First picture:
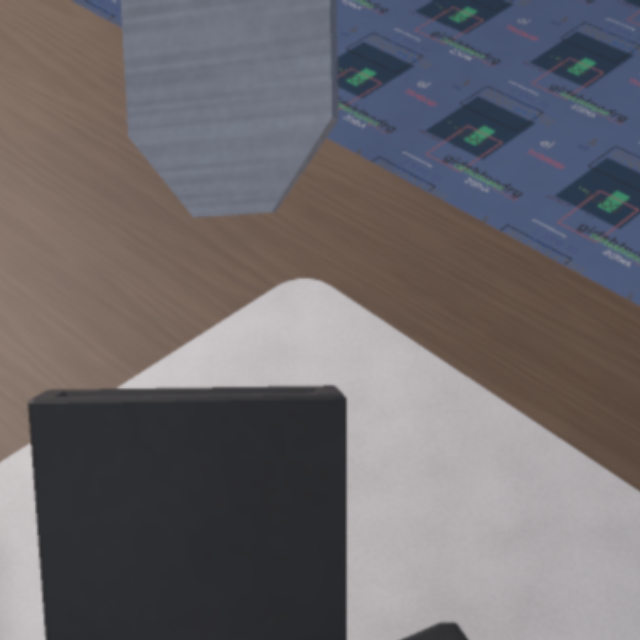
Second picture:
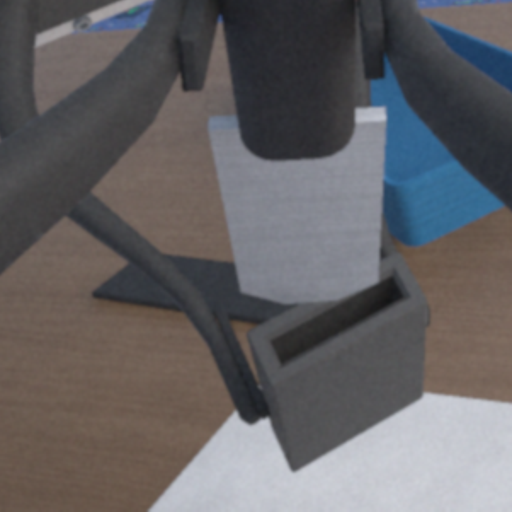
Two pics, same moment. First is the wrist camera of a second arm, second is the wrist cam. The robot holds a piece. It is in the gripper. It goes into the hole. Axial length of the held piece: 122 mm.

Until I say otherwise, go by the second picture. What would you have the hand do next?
Swing the piece's tail end 2 degrees away from the camera, pivoting on its tip. Turn it 24 degrees counterclockwise, as seen from its tail end. Move the piece 4.2 mm right and 3.0 mm away from the camera. Then slide it straight in.
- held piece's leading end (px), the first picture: (233, 214)
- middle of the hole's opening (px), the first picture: (190, 391)
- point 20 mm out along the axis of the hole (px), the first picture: (182, 183)
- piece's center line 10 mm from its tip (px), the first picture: (229, 106)
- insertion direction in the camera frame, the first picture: [0.01, 0.96, 0.27]
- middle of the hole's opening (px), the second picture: (337, 316)
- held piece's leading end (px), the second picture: (311, 299)
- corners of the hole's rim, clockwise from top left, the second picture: (269, 339), (392, 272), (404, 295), (280, 363)
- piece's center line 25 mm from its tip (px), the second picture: (306, 239)
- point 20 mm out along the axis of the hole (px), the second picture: (333, 270)
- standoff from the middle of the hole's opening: 17.1 mm
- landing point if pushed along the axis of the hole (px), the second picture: (316, 337)
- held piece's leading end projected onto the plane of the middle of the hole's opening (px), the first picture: (238, 389)
